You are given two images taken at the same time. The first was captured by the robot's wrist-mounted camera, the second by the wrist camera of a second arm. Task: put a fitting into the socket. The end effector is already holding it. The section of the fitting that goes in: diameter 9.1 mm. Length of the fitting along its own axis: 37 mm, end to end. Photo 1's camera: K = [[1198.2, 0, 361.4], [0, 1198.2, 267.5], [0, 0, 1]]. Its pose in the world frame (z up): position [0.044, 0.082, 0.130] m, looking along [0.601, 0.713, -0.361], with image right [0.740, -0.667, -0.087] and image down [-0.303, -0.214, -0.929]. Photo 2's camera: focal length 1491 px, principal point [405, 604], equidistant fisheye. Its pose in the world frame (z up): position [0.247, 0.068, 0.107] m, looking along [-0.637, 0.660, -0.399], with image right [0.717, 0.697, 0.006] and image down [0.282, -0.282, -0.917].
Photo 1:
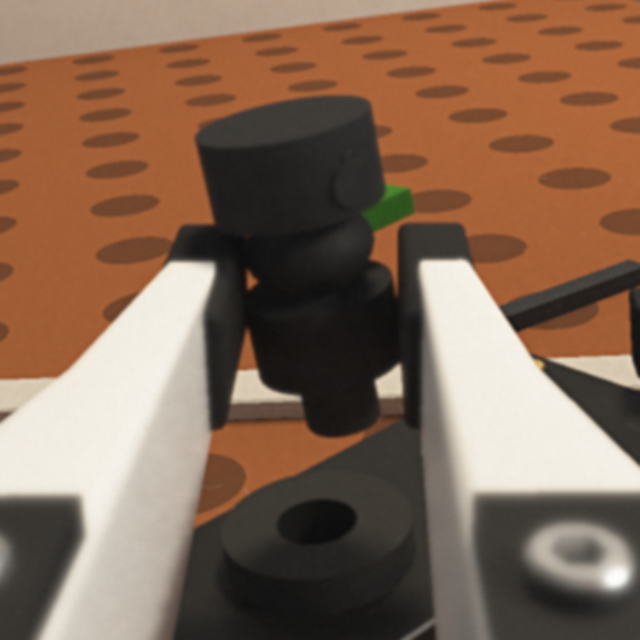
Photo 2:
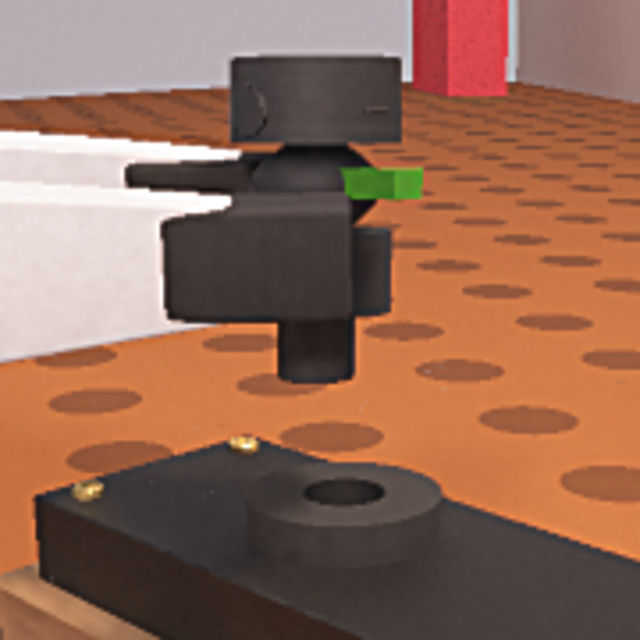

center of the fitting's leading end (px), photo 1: [344, 419]
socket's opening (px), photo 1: [316, 521]
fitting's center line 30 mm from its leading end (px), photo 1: [295, 181]
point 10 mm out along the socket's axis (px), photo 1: [308, 452]
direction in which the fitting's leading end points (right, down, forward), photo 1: [0.17, 0.92, 0.35]
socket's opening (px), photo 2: [344, 492]
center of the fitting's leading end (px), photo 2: [316, 378]
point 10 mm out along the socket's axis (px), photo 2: [343, 414]
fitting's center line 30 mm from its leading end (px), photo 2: [315, 119]
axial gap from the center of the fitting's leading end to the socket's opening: 0.016 m
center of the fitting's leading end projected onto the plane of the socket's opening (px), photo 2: [318, 506]
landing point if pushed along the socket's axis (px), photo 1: [356, 532]
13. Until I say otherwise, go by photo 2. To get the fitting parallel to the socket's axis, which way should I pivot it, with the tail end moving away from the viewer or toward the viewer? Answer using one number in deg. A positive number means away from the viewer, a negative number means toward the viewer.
-5
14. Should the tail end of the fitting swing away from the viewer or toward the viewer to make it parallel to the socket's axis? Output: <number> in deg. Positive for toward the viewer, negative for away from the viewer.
5
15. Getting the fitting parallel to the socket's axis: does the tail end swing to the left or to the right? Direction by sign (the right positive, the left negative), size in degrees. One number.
0
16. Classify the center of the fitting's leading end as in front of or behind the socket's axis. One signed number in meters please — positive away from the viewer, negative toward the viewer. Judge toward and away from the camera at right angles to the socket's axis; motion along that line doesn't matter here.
-0.005
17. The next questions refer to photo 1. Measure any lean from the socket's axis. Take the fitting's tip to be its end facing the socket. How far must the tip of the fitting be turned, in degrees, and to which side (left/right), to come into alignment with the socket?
5 degrees, left
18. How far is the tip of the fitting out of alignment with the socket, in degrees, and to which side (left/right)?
5 degrees, right
